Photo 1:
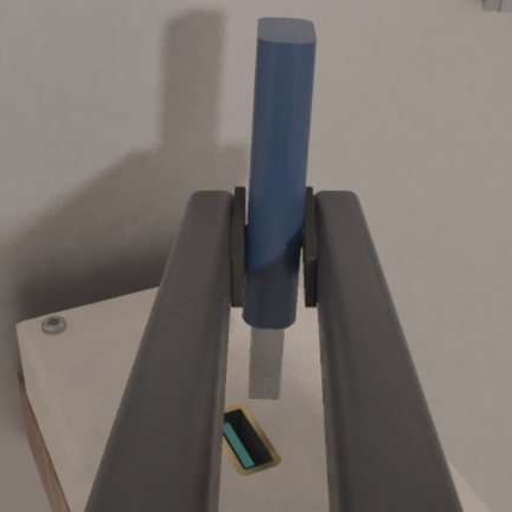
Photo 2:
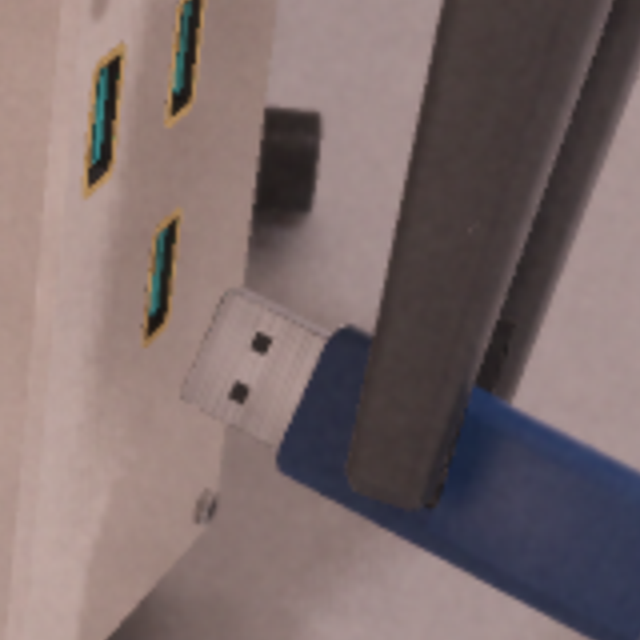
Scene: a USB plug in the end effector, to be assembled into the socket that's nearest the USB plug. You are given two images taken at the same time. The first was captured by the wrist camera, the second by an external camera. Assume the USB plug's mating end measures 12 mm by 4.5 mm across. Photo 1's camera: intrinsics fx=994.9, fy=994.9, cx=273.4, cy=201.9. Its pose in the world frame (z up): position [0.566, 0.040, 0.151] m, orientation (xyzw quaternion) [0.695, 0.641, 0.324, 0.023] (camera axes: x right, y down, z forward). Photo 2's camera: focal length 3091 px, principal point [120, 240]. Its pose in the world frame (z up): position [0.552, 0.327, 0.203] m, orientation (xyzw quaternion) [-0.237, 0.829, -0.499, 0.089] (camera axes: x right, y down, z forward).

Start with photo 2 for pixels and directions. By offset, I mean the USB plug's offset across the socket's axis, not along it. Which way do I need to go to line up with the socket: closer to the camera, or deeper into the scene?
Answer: Deeper into the scene.
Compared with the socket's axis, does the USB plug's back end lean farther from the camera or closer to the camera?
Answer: closer
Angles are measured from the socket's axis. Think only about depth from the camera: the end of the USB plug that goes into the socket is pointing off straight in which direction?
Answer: Away from the camera
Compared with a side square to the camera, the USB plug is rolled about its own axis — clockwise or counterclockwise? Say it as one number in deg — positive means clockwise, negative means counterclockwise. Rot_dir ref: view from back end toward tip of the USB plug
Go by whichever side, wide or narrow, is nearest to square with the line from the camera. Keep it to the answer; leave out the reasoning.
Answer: -11
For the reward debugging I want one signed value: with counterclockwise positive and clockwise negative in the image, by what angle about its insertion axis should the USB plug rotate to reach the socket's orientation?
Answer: 25°
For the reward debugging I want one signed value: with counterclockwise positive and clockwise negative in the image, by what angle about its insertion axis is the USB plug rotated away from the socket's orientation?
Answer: -25°
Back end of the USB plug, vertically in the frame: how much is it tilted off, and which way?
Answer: 9°, down
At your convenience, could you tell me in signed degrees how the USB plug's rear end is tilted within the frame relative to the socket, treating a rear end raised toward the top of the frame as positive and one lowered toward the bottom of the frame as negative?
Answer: -9°
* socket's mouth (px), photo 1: [242, 438]
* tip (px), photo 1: [264, 377]
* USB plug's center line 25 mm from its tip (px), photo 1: [274, 218]
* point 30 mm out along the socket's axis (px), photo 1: [238, 265]
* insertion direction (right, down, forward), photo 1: [0.00, 0.87, 0.49]
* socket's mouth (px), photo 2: [161, 278]
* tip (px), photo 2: [210, 342]
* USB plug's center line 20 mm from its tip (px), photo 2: [384, 433]
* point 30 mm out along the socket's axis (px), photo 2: [440, 369]
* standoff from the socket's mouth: 8 mm
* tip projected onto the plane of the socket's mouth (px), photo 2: [138, 318]
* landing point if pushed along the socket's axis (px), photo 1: [264, 419]
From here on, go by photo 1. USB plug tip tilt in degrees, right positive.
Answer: -4
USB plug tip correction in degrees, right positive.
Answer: 4
